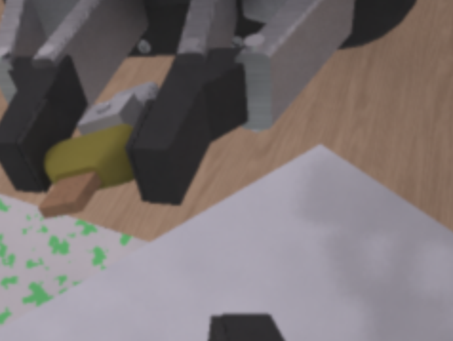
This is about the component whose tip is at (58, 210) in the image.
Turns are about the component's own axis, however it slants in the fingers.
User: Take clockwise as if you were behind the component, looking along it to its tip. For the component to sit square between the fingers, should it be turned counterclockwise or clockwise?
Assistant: counterclockwise

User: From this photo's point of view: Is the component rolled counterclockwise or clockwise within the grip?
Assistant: counterclockwise

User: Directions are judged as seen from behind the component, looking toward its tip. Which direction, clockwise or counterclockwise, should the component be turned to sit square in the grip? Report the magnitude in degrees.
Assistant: counterclockwise, 16.9°

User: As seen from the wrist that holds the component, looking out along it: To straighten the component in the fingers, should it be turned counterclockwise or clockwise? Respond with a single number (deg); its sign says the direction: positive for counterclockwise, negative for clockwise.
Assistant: 16.9
